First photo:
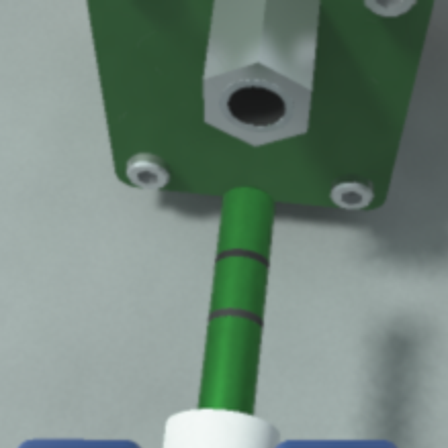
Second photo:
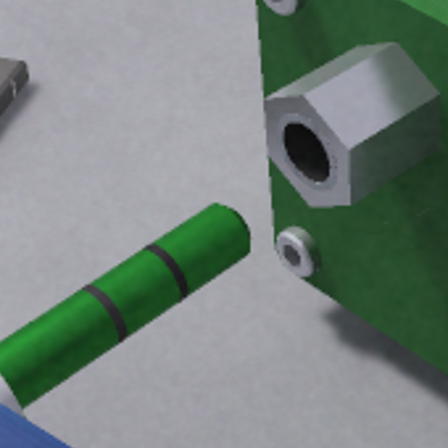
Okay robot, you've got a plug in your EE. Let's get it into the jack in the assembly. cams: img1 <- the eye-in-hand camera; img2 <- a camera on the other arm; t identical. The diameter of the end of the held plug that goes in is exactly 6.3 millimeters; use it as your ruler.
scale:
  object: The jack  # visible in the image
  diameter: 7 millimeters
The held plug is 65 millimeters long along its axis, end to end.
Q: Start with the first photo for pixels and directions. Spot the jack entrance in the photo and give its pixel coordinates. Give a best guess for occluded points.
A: [256, 106]
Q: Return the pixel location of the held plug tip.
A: [249, 196]
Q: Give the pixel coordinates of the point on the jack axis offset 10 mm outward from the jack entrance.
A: [248, 176]
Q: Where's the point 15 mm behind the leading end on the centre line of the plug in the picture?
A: [237, 309]
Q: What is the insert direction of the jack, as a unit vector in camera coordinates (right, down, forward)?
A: [0.09, -0.94, 0.34]
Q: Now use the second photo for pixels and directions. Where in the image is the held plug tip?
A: [236, 225]
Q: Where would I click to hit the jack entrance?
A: [306, 152]
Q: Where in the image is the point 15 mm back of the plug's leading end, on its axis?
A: [117, 304]
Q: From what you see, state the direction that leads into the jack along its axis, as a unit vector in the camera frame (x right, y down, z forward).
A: [0.65, -0.46, 0.61]
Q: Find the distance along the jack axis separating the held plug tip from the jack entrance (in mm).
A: 10 mm
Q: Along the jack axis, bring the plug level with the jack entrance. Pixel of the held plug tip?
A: [309, 180]
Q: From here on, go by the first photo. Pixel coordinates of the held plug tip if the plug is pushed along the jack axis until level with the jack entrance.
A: [257, 126]
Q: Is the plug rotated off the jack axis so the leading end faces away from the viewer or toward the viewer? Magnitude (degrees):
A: toward, 3°
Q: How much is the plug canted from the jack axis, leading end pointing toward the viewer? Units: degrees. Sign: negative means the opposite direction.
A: 3
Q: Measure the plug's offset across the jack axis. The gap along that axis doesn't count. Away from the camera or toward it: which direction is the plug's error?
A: Away from the camera.
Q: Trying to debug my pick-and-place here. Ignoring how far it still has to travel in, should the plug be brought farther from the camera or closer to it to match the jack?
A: Closer
